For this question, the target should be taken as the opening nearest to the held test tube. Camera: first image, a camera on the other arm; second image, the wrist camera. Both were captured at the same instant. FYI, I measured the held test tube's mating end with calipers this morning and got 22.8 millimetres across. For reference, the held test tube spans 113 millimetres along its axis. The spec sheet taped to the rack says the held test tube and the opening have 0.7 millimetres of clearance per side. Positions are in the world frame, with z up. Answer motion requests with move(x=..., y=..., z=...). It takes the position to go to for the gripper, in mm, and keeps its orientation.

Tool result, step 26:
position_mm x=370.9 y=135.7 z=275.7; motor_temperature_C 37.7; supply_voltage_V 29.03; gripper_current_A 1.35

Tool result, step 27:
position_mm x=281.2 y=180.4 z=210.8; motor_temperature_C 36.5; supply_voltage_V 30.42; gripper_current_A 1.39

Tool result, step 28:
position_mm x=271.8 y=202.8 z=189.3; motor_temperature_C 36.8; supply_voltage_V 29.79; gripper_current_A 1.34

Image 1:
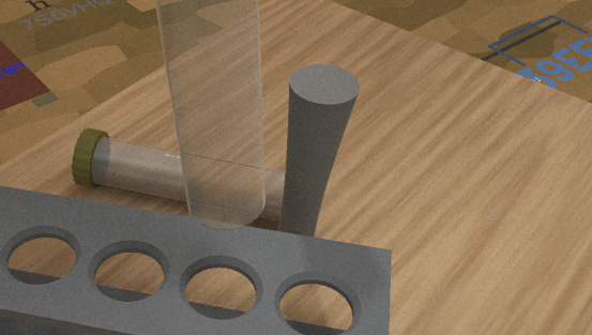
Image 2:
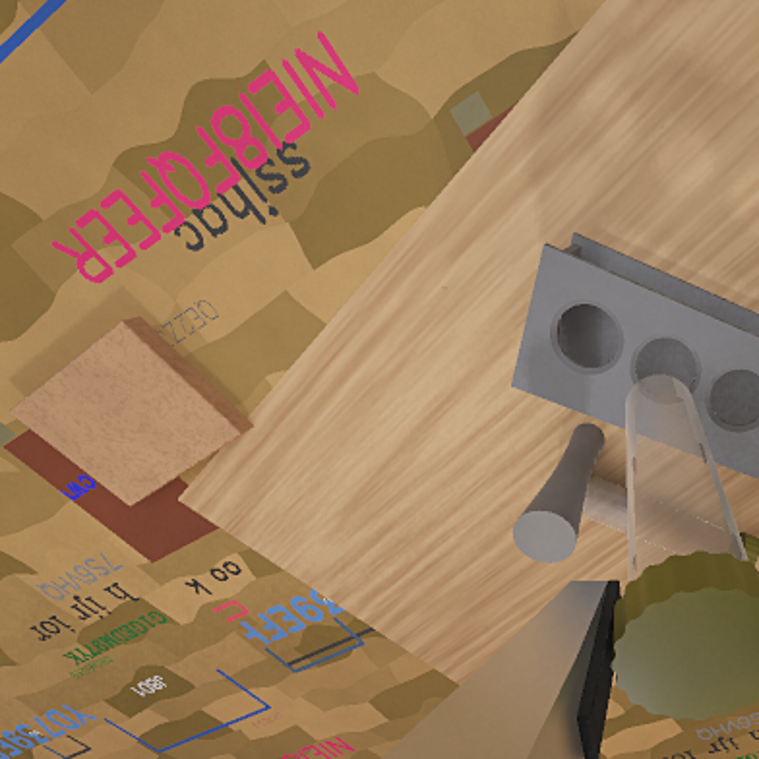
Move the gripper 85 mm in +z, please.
move(x=271.8, y=202.8, z=274.3)
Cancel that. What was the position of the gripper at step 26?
x=370.9 y=135.7 z=275.7
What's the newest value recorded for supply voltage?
29.79 V
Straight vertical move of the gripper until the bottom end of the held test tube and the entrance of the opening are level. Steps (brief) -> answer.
Now at x=271.8 y=202.8 z=189.3
Move by x=0.0 y=0.0 z=-37.2
x: 271.8 + 0.0 = 271.8
y: 202.8 + 0.0 = 202.8
z: 189.3 - 37.2 = 152.1
Final answer: move(x=271.8, y=202.8, z=152.1)
